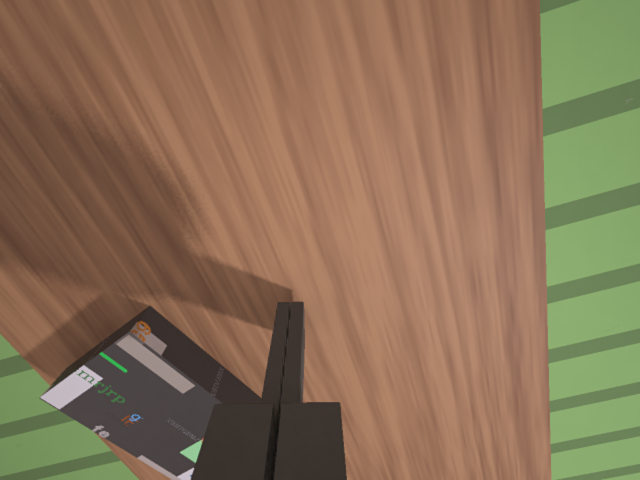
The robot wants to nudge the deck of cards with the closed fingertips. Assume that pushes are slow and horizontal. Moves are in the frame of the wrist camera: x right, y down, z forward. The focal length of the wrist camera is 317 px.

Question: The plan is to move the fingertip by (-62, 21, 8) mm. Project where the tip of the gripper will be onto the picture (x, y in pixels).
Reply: (156, 364)

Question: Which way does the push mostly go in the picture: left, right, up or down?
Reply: left

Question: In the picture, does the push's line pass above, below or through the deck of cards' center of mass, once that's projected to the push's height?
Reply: Above it

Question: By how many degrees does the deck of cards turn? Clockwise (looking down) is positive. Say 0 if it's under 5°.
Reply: -25
